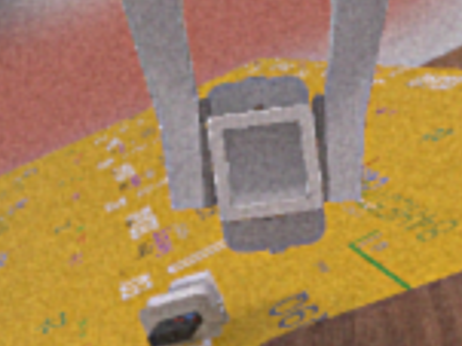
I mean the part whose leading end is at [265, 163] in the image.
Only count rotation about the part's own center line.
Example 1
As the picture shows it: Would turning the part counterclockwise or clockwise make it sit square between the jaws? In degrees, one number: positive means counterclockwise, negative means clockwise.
-5

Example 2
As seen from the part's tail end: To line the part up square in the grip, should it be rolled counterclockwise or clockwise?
counterclockwise
